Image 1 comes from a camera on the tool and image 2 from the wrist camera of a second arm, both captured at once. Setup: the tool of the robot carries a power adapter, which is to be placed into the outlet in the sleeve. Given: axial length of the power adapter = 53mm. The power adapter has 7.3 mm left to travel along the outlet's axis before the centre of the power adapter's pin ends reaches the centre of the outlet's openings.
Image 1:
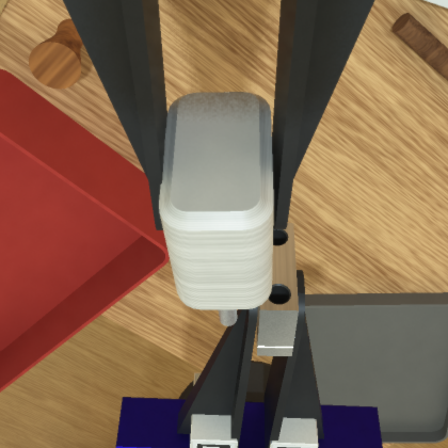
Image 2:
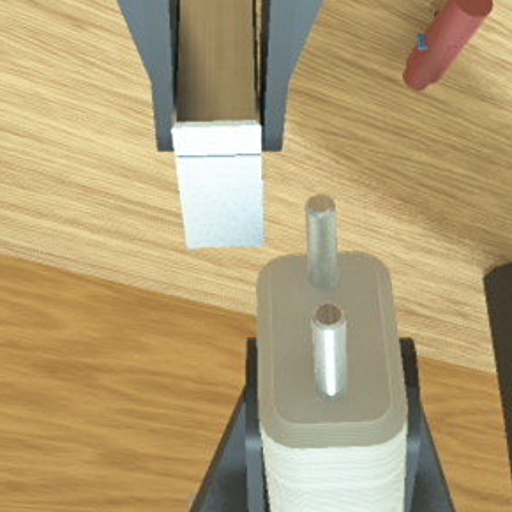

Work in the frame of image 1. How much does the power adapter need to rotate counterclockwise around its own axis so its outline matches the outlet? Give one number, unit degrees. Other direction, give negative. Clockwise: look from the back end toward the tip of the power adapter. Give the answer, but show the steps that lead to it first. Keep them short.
Across its tip, its midline runs from [220, 284] to [237, 283]
Matched to the outlet, that would run from [220, 284] to [237, 283]
So it's rolled about 0°
Final answer: 0
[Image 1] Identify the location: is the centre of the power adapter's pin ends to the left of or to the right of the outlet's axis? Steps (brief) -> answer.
Tip at [228, 283], outlet at [277, 264]
Gap along the axis ≈ 7.3 mm
Pushed straight in, it lands at [228, 299]
Its miss has a component of 46.9 px left
Scale that way ≈ 3.77 px/mm
Offset = 46.9 / 3.77 = 12.4 mm
Final answer: Left
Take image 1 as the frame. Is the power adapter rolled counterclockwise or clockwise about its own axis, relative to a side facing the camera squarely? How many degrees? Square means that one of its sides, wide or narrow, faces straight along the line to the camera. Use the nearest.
5° clockwise
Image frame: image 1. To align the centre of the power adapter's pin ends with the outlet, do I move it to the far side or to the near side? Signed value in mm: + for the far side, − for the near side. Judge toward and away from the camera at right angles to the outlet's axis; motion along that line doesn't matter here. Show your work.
Image 1: tip at [228, 283], outlet at [277, 264]
Image 2: tip at [324, 256], outlet at [225, 158]
Let g be the gap along the axis, d the offset away from image 1's camera, and s the offset to the right in image 1
s ≈ -12.4 mm
In image 1 it looks -6.2 mm out along the axis: 0.59 g + 0.81 d + 0.05 s = -6.2
In image 2 it looks 14.2 mm out along the axis: 0.62 g - 0.79 d = 14.2
Solving: g = 7.3 mm, d = -12.2 mm
Final answer: 12.2
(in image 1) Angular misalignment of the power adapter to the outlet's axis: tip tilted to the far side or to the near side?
Far side
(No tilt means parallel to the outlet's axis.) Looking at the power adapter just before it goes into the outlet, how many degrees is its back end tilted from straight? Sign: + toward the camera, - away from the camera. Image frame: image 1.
+6°
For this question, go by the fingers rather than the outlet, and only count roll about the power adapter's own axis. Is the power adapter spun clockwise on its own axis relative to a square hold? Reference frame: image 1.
Yes
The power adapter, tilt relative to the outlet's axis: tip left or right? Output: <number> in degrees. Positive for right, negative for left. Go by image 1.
2
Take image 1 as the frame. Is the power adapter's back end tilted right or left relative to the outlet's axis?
Left
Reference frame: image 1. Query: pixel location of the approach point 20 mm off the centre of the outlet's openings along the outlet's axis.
[282, 217]
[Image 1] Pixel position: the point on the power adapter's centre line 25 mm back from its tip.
[224, 229]
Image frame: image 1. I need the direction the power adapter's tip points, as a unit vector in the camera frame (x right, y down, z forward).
[0.04, 0.60, 0.80]
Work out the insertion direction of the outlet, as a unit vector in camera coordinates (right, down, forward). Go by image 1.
[-0.01, 0.68, 0.73]
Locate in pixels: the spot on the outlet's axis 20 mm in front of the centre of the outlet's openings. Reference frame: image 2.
[230, 240]
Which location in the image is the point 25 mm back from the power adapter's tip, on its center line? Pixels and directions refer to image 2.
[328, 361]
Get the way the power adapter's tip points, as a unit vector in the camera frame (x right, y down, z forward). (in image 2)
[-0.09, -0.73, -0.67]
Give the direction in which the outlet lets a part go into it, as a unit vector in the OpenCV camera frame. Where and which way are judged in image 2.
[-0.04, -0.67, -0.75]
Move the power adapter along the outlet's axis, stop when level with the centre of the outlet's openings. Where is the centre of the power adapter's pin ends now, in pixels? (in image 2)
[325, 225]
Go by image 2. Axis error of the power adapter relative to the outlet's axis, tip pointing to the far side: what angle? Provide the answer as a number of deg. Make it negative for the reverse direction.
6
